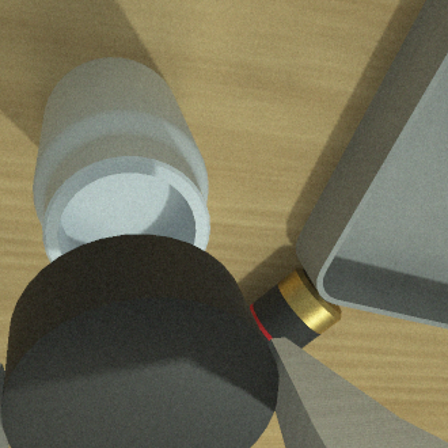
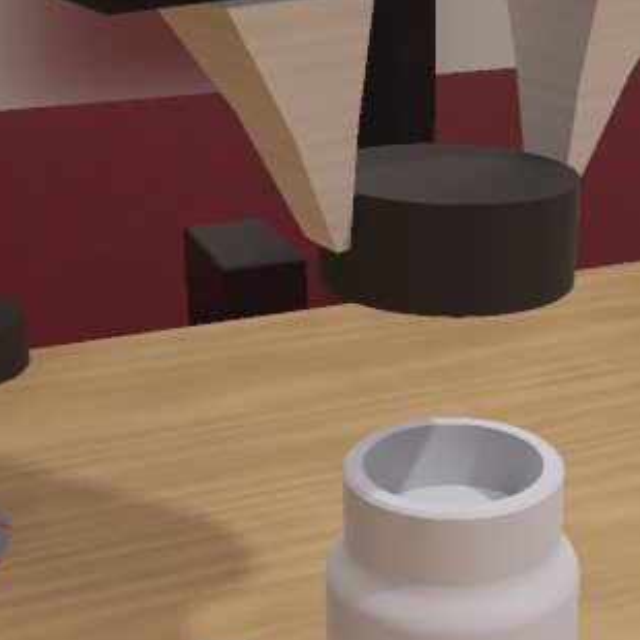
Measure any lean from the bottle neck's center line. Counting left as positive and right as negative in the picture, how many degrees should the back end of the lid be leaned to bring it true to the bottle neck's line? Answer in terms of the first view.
2.6°
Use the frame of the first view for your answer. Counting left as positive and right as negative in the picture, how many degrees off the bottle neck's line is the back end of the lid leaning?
-2.6°
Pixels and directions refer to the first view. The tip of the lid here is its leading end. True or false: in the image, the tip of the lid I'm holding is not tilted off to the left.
False
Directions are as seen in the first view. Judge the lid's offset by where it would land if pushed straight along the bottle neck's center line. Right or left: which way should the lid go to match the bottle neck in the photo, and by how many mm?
Right, 2.2 mm
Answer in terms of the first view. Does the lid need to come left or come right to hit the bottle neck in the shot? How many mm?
Right, 2.2 mm
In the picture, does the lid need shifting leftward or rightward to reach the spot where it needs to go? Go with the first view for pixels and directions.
It needs shifting rightward.
